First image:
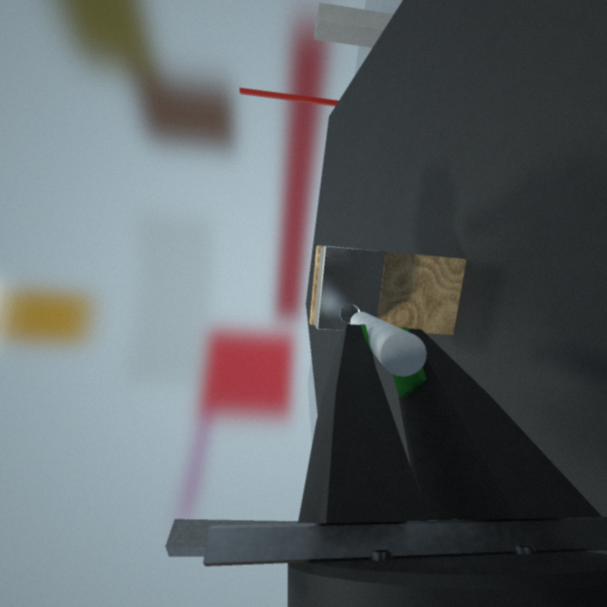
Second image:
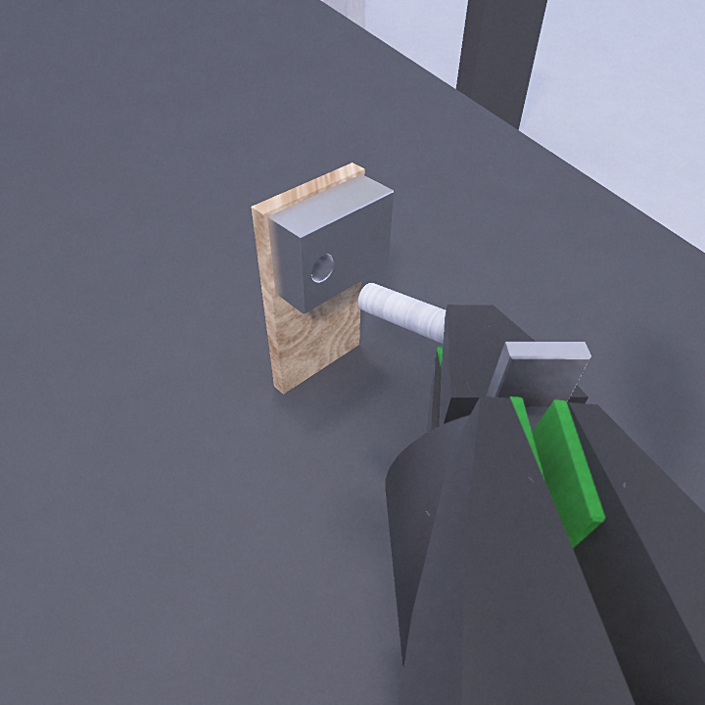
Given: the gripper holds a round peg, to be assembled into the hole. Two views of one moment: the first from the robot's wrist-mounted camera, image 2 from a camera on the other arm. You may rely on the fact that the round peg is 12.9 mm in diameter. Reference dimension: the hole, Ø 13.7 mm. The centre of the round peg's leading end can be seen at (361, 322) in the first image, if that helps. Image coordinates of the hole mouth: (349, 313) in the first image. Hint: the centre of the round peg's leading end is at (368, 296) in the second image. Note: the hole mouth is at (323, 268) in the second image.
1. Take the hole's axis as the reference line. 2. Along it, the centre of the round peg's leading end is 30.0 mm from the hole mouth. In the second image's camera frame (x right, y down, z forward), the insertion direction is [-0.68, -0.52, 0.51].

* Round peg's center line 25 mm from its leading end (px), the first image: (368, 328)
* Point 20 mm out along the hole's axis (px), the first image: (357, 319)
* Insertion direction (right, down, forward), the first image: [-0.05, -0.15, 0.99]
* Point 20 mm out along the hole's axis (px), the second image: (352, 287)
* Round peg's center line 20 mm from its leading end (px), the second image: (403, 311)
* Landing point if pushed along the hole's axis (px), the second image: (323, 267)
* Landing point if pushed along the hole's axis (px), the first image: (348, 313)
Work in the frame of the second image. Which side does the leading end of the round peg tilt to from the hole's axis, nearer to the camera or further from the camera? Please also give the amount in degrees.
Further, 4°
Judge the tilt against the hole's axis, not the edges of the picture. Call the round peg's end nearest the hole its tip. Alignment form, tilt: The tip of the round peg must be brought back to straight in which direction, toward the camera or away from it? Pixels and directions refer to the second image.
The tip must be brought back 4° toward the camera.
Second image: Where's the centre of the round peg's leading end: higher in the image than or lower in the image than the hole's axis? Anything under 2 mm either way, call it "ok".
ok
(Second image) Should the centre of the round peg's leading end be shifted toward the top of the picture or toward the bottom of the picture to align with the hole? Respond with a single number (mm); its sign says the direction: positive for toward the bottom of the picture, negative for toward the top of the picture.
0
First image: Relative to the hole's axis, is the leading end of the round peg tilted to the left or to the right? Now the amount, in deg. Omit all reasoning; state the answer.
Right, 9°
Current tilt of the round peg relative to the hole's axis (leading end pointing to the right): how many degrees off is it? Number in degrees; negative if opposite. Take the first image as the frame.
9
